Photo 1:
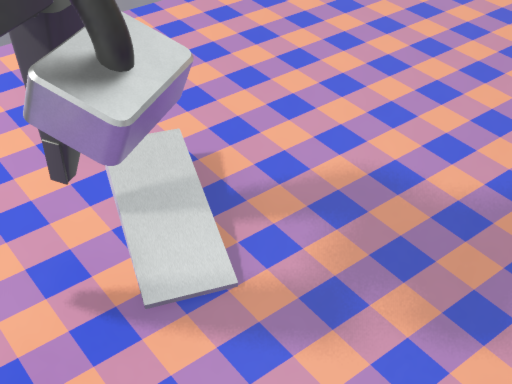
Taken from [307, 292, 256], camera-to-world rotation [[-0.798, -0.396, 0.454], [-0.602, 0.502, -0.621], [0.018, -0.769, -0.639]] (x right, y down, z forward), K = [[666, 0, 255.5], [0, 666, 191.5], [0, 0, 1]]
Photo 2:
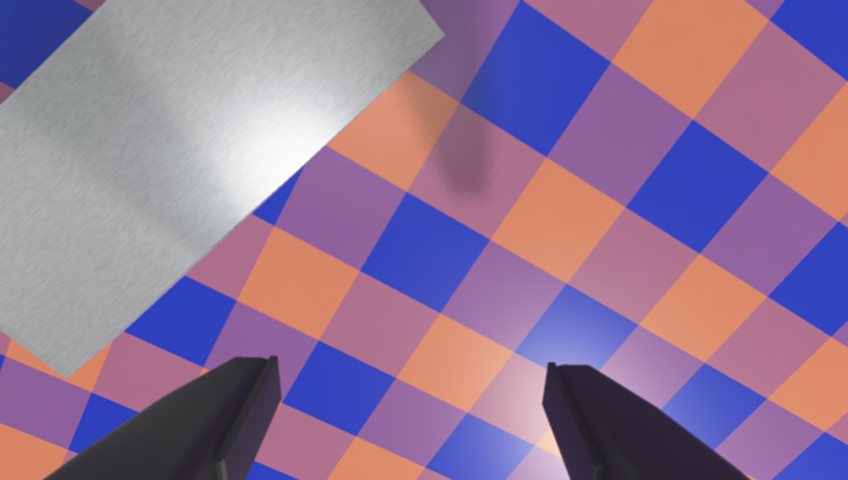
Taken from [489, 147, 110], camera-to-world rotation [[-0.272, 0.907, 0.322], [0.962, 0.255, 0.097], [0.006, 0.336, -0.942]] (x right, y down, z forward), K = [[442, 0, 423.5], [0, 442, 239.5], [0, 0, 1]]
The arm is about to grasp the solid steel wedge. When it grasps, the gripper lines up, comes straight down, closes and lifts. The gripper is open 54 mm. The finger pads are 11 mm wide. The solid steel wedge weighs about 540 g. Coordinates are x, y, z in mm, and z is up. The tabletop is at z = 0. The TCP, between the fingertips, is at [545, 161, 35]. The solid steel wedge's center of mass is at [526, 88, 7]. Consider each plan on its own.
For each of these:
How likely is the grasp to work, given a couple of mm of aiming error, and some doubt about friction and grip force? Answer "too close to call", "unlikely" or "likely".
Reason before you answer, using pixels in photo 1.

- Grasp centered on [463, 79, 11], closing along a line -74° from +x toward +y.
Open fingertips: [236, 263] and [272, 199]
Their height above the table: 11 mm
Way in: clear.
Between the pads: nothing. They close 7 mm short of it.
Answer: unlikely

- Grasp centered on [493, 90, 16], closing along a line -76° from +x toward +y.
Open fingertips: [176, 241] and [221, 182]
Their height above the table: 16 mm
Way in: clear.
Between the pads: nothing. They close 4 mm short of it.
Answer: unlikely
